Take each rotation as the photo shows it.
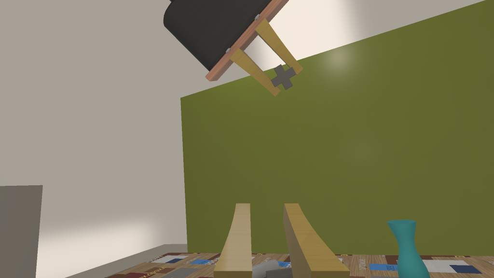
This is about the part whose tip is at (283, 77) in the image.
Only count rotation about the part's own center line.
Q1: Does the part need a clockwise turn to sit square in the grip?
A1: no
